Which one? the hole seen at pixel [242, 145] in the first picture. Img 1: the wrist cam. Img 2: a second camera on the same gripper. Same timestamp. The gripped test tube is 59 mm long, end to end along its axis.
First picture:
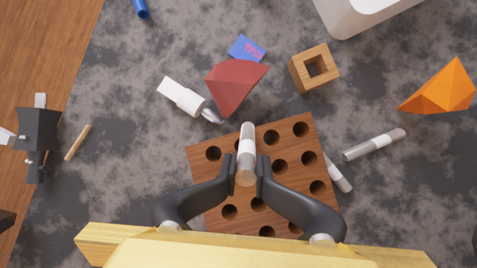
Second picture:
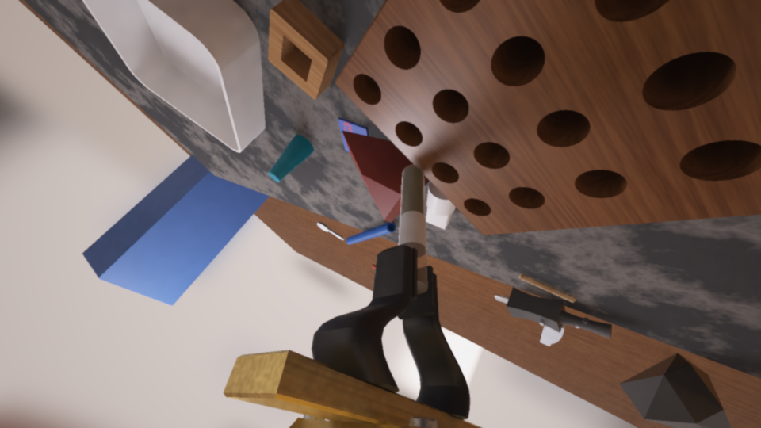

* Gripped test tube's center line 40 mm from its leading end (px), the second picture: (412, 240)
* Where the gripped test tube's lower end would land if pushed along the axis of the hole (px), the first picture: (247, 127)
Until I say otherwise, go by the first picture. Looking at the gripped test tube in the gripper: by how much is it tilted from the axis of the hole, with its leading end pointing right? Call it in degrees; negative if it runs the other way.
4
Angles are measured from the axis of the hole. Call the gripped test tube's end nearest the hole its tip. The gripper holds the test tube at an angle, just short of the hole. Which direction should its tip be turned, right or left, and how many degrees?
Left, 4 degrees
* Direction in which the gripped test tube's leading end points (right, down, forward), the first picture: [0.09, -0.46, 0.88]
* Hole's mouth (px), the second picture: (444, 173)
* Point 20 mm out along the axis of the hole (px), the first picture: (243, 146)
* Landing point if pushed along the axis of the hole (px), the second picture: (415, 169)
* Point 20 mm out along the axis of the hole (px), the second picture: (425, 207)
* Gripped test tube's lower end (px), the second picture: (413, 172)
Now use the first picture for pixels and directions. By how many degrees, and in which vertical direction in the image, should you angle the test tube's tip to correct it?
28° down
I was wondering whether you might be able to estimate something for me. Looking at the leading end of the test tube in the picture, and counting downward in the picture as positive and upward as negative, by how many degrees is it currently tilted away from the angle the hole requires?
-28°
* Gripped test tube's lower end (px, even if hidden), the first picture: (247, 127)
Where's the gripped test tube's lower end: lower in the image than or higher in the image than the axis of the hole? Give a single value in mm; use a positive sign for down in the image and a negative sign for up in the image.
-14.3
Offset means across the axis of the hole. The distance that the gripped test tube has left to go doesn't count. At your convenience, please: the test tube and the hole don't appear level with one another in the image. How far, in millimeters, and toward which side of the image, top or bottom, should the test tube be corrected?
Toward the bottom, 14.3 mm
